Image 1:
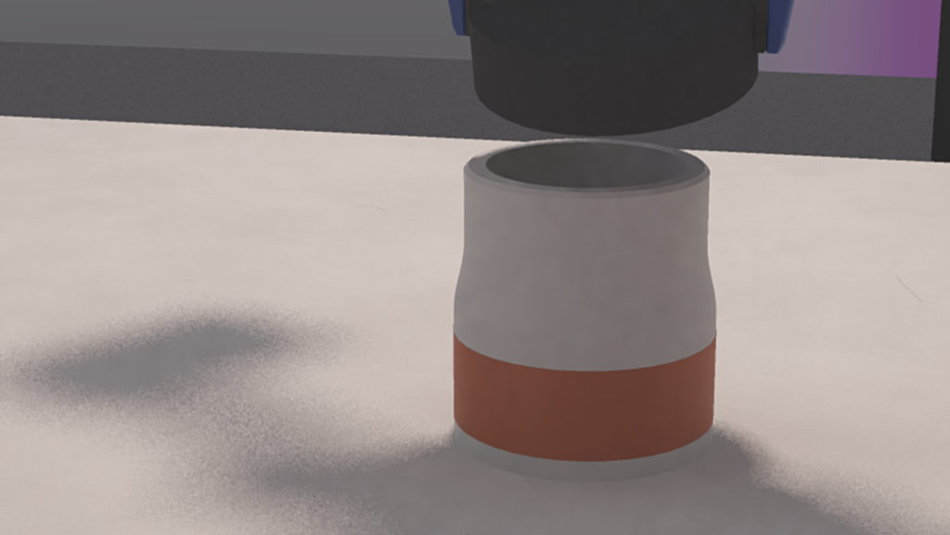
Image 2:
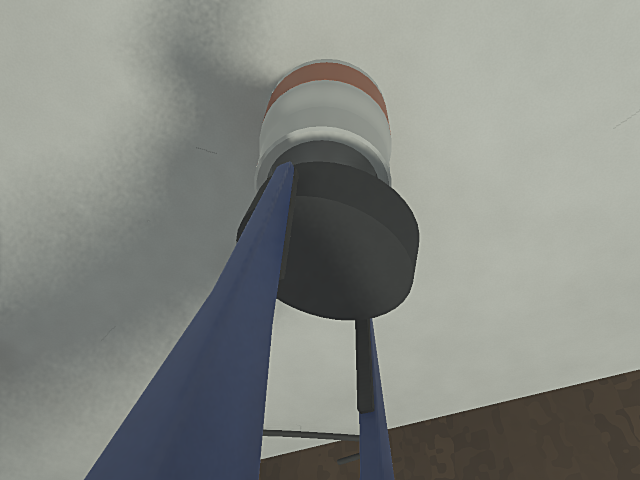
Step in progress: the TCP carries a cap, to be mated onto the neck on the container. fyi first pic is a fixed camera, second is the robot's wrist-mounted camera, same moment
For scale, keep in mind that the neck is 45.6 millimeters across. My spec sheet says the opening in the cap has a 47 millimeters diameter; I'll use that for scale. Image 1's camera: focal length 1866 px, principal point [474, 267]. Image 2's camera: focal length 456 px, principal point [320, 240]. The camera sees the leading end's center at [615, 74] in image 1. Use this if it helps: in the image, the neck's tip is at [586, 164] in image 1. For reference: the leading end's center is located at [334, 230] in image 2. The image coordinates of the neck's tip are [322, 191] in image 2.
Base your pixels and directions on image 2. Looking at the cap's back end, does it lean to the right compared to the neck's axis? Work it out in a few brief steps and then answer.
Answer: Leading end at [334, 230]
10 mm back along its center line: [325, 254]
If it were straight, that would be at [333, 252]
The difference has a component of 7.5 px to the left
At about 3.43 px/mm, that's 7.5 / 3.43 = 2.2 mm
Its back end leans asin(2.2 / 10) = 13° that way, so its leading end points to the right
Final answer: No

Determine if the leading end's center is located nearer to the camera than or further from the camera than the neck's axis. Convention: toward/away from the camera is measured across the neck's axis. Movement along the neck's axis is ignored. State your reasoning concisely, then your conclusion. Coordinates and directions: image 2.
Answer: Image 2: leading end at [334, 230], neck at [322, 191]
Image 1: leading end at [615, 74], neck at [586, 164]
Let g be the gap along the axis, d the offset away from image 2's camera, and s the offset to the right in image 2
s ≈ 4.2 mm
In image 2 it looks 11.8 mm out along the axis: 0.57 g + 0.82 d - 0.02 s = 11.8
In image 1 it looks 16.3 mm out along the axis: 0.97 g - 0.15 d + 0.17 s = 16.3
Solving: g = 16.5 mm, d = 3.0 mm
Final answer: Further

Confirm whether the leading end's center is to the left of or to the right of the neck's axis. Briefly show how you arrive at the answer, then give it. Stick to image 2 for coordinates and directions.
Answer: Leading end at [334, 230], neck at [322, 191]
Gap along the axis ≈ 16.5 mm
Pushed straight on, it lands at [334, 199]
Its miss has a component of 12.6 px to the right
Scale that way ≈ 3.01 px/mm
Offset = 12.6 / 3.01 = 4.2 mm
Final answer: Right

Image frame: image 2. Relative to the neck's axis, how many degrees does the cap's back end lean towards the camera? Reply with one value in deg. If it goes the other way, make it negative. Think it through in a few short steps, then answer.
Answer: Leading end at [334, 230]
10 mm back along its center line: [325, 254]
If it were straight, that would be at [333, 252]
The difference has a component of 2.7 px further from the camera
At about 2.54 px/mm, that's 2.7 / 2.54 = 1.1 mm
Its back end leans asin(1.1 / 10) = 6° that way, so its leading end points nearer to the camera
Final answer: -6

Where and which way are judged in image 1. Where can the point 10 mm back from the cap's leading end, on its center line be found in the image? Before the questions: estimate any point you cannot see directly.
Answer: [612, 23]

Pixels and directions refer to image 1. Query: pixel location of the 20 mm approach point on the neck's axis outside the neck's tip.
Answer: [587, 56]

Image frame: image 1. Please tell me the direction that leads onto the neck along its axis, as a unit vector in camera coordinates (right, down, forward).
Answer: [0.00, 0.96, 0.28]

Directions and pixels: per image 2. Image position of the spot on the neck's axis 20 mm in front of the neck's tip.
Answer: [320, 229]

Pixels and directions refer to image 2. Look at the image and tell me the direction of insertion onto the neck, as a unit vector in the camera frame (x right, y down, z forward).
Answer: [0.04, -0.65, 0.76]

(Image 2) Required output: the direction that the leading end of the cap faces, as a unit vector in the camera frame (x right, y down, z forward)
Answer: [0.26, -0.70, 0.66]

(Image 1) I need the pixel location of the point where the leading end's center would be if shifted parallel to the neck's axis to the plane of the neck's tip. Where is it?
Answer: [613, 163]
